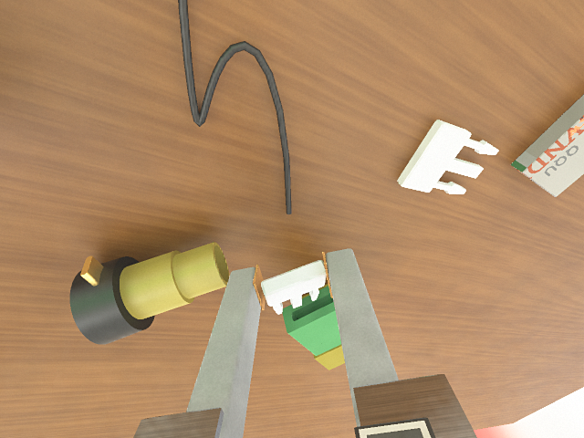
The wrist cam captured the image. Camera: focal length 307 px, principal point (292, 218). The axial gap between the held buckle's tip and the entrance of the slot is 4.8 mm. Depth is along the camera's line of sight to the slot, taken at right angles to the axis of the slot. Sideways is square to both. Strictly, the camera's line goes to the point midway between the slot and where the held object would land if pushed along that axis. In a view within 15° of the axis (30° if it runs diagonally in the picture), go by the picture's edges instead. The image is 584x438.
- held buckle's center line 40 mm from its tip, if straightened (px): (263, 270)

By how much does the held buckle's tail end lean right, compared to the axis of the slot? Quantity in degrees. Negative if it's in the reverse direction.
10.2
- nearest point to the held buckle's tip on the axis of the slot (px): (309, 303)
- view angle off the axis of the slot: 33.9 deg
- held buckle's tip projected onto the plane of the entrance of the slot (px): (299, 306)
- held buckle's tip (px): (296, 303)

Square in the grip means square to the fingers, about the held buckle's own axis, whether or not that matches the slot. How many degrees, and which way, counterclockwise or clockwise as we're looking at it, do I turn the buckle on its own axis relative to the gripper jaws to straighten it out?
13.3 degrees clockwise

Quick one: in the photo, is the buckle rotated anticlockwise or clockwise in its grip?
It's rotated anticlockwise in its grip.
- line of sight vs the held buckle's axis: 14.4 deg

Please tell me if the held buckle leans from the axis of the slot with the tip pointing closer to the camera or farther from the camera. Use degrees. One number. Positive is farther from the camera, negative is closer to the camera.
25.5
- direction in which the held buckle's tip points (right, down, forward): [0.03, 0.50, 0.87]

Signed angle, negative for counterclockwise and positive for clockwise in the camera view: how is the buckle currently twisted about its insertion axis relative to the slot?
-2.7°

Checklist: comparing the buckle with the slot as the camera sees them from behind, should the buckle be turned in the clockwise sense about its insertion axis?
Yes
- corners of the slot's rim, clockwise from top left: (290, 313), (333, 291), (336, 300), (293, 321)

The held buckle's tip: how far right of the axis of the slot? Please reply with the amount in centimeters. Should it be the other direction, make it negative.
-0.58
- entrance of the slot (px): (313, 306)
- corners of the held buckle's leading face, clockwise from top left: (275, 307), (313, 292), (316, 299), (278, 314)

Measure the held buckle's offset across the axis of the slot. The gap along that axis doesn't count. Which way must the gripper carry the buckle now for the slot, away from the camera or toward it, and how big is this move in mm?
Toward the camera, 7.2 mm.
